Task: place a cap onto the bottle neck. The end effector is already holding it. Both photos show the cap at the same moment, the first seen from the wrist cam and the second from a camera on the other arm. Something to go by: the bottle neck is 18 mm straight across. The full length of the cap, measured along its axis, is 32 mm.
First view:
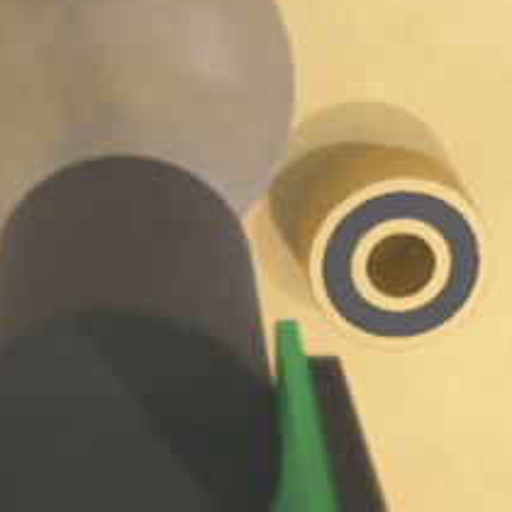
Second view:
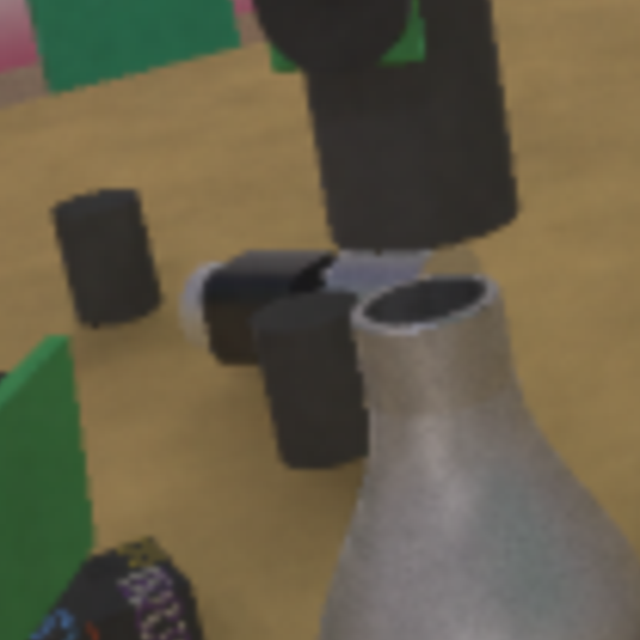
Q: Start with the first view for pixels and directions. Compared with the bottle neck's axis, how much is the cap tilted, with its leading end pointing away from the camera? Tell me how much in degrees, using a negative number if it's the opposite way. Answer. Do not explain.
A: 1.4
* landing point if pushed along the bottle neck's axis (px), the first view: (119, 235)
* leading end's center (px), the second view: (426, 224)

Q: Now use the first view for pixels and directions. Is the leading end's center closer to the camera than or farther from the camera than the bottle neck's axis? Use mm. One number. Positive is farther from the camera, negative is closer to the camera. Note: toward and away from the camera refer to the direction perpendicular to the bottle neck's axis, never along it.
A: -1.7

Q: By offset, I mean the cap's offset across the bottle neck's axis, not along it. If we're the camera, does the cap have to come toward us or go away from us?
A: away from us
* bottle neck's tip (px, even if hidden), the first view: (120, 253)
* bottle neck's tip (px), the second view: (425, 299)
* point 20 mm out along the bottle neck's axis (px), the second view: (396, 143)
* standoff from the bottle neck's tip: 9.5 mm
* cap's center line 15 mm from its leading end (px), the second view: (407, 104)
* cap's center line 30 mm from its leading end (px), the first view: (118, 448)
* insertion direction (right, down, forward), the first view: [-0.06, -0.29, 0.95]

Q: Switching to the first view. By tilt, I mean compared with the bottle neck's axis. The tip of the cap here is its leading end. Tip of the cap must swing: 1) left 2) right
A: 1

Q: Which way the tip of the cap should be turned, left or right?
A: It should be turned to the left.
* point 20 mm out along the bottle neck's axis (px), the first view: (128, 351)
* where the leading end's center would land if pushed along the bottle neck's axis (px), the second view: (439, 298)
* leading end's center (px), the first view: (122, 278)
